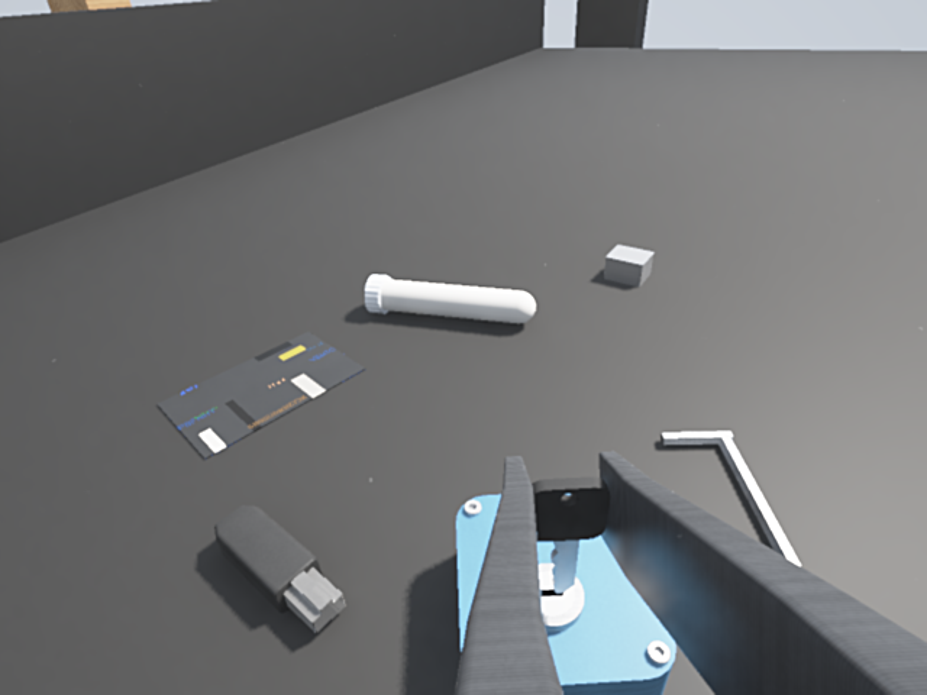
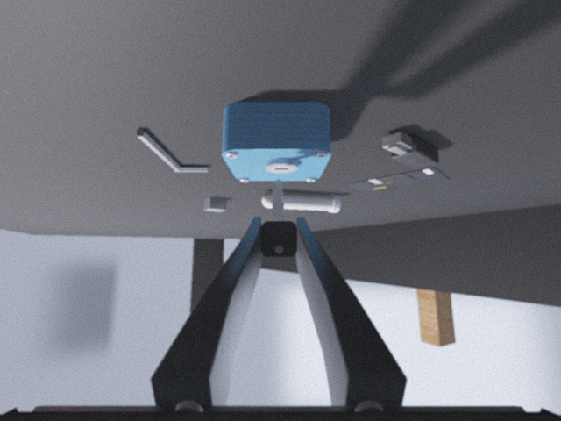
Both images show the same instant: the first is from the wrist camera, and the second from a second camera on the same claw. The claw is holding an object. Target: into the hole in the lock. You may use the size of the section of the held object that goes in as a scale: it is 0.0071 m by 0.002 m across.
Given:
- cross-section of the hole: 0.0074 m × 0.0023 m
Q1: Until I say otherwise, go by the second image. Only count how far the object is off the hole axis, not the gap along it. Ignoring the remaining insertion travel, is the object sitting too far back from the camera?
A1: No.

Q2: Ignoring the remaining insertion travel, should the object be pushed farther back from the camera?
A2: Yes.

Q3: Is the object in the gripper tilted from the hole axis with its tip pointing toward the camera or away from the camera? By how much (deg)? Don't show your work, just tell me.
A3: 0°

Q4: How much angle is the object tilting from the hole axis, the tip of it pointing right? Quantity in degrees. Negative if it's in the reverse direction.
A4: 0
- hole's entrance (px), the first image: (550, 592)
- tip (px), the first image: (559, 588)
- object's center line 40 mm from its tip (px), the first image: (569, 484)
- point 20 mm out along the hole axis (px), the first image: (553, 547)
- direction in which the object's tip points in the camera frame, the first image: [0.05, 0.83, 0.56]
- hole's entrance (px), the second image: (281, 168)
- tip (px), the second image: (278, 180)
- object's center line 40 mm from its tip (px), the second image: (279, 256)
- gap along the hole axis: 7.2 mm
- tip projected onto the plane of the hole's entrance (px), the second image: (278, 167)
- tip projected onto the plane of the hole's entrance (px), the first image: (558, 604)
